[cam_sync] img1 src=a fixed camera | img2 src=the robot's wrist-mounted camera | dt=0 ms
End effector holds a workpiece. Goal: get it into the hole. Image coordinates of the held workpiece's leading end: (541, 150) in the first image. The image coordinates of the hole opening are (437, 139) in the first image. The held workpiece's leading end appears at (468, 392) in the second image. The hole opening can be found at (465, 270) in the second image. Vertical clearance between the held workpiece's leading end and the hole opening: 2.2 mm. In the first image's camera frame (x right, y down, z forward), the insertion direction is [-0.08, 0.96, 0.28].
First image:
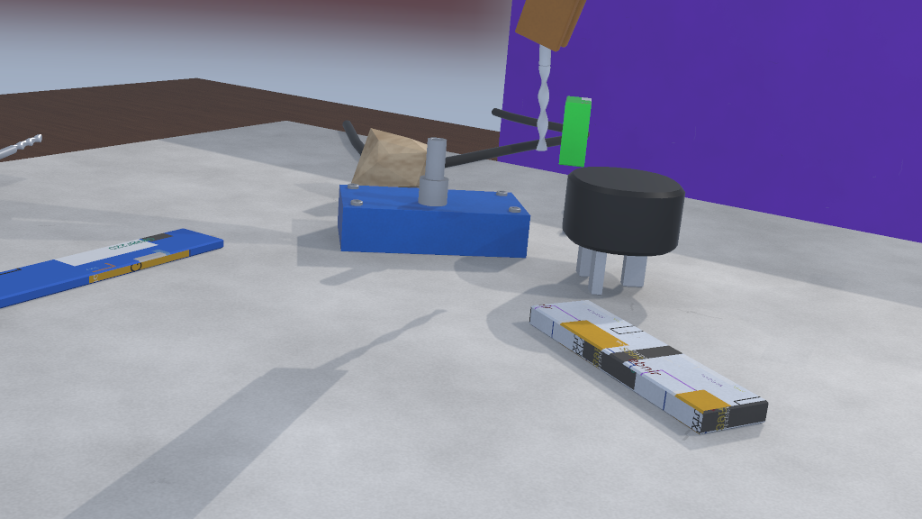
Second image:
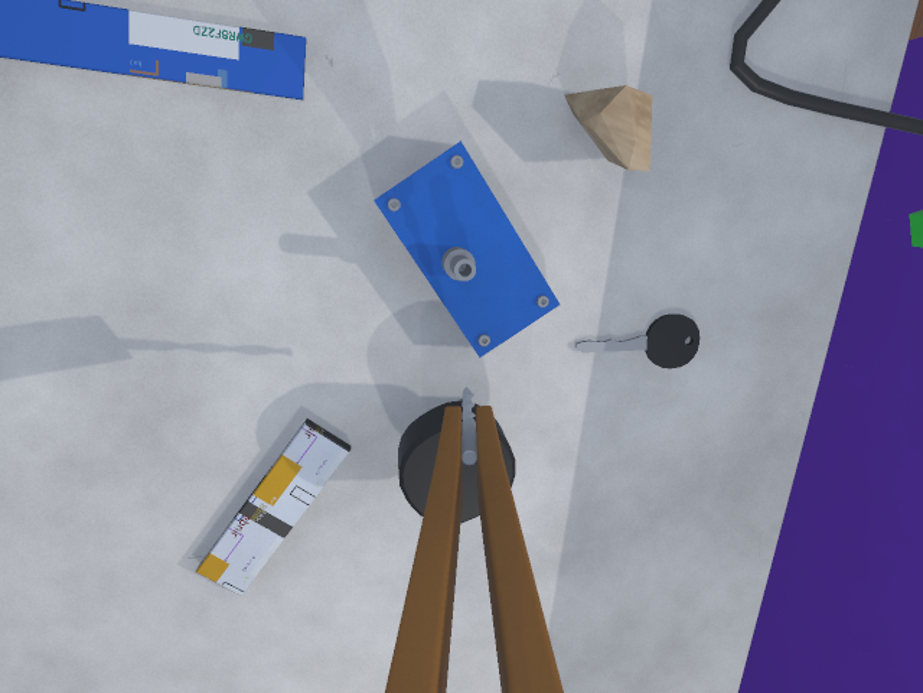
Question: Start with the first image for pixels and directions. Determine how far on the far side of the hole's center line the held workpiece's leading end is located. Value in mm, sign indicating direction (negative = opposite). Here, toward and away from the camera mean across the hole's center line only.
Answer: -15.9
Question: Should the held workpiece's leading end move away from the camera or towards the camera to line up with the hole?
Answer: away
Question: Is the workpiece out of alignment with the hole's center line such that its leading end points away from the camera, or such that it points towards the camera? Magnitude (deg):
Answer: 6 degrees away
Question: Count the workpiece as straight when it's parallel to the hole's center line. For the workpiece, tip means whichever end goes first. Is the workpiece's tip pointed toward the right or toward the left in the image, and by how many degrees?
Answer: Toward the right, 4°
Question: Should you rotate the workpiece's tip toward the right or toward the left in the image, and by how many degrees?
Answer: Toward the left, 4°
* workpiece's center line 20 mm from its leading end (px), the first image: (543, 99)
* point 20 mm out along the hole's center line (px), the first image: (441, 89)
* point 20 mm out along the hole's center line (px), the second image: (473, 277)
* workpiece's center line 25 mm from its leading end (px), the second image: (468, 415)
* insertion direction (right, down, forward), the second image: [-0.12, -0.25, 0.96]
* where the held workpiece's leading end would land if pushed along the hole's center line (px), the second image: (467, 390)
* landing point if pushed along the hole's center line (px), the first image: (541, 155)
